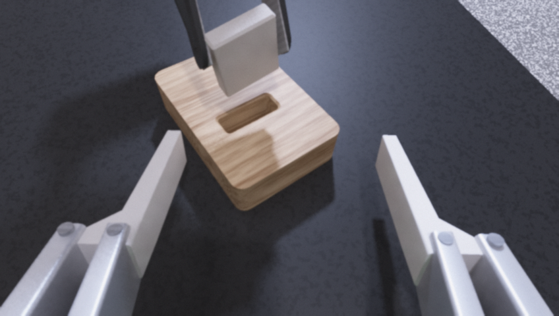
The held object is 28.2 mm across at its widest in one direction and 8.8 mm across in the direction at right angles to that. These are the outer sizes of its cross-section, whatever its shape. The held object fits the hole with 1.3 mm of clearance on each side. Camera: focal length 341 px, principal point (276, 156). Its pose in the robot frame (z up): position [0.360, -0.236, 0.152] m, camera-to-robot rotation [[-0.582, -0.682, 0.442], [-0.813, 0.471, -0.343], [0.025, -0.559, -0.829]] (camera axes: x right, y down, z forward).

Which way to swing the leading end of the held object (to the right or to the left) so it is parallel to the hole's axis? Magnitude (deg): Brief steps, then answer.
Leading end at (249, 77)
30 mm back along its center line: (239, 29)
If it were straight, that would be at (246, 20)
The difference has a component of 6.8 px to the left
At about 2.59 px/mm, that's 6.8 / 2.59 = 2.6 mm
Its upper end leans asin(2.6 / 30) = 5° that way, so its leading end points to the right
Final answer: 5 degrees left

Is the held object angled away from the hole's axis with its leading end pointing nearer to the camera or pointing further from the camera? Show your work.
If it were straight, the held object would be seen about 47° from end-on
It's seen about 38° from end-on
Its upper end leans 47 - 38 = 9° nearer to the camera, so its leading end points further from the camera
Final answer: further

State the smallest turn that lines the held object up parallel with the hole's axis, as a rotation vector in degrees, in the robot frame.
[9, 5, 0]

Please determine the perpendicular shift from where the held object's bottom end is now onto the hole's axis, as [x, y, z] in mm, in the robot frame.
[-3.2, 3.6, 0.0]

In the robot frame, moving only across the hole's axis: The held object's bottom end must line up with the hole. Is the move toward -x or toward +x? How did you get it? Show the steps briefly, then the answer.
Move to the right ≈ -1.4 mm, along [-0.51, -0.86, 0.00]
Move further from the camera ≈ -4.6 mm, along [0.86, -0.51, 0.00]
x: -1.4 × -0.51 + -4.6 × 0.86 = -3.2 mm
Final answer: -x

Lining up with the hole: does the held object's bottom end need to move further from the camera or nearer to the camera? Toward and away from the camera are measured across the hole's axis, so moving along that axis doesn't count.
nearer

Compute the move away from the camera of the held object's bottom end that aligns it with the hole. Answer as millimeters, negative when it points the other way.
-4.6

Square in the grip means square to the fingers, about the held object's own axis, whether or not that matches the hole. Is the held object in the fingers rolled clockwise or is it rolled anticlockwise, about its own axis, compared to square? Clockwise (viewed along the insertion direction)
anticlockwise

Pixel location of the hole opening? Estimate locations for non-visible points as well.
(248, 112)

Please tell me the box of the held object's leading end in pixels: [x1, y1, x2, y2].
[221, 59, 276, 96]

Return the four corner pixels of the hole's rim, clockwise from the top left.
(215, 118), (267, 93), (280, 106), (228, 133)

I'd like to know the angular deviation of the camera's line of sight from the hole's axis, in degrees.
41

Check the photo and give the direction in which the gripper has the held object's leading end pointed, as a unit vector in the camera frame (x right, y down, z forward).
[0.05, 0.41, 0.91]

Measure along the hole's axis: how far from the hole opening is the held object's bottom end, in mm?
18.9 mm

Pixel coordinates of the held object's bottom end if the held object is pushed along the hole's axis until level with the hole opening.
(250, 105)
